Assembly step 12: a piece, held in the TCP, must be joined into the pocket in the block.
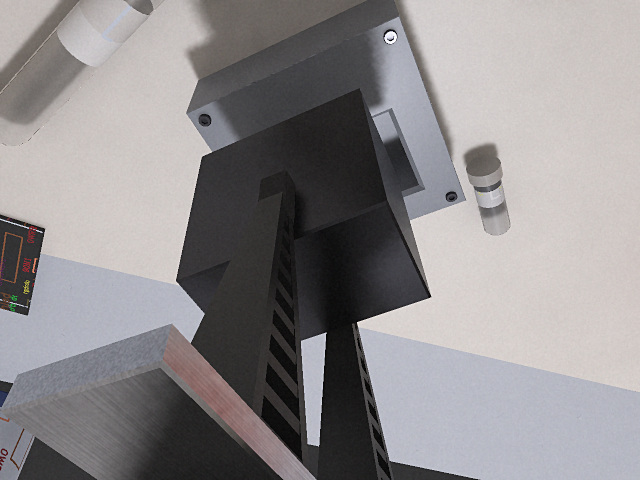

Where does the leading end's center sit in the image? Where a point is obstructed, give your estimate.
[301, 164]

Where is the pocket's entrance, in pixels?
[338, 178]

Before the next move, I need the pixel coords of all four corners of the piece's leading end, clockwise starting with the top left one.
[205, 156], [358, 89], [393, 172], [253, 227]

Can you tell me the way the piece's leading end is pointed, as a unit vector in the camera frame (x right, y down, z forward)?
[-0.05, -0.64, 0.77]

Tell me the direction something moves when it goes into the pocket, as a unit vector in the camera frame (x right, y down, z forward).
[-0.01, -0.64, 0.77]

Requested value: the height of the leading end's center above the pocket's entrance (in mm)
31

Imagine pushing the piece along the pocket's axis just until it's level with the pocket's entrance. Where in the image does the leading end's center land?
[302, 123]

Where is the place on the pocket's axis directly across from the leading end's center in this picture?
[340, 222]

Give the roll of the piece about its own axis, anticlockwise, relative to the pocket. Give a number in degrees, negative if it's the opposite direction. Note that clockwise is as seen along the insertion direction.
-1

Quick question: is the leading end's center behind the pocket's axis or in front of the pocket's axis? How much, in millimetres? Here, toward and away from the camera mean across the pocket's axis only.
27 mm in front

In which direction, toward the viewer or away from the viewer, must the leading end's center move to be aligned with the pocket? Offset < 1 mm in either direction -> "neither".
Away

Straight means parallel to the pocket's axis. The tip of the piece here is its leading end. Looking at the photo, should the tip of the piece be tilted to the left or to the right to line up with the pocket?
To the right.

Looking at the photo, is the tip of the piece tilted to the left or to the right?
To the left.

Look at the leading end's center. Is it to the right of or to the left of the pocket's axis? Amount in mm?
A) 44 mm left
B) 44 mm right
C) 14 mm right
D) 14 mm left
D

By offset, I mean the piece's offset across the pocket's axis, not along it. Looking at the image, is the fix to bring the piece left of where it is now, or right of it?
The fix is to bring it right.
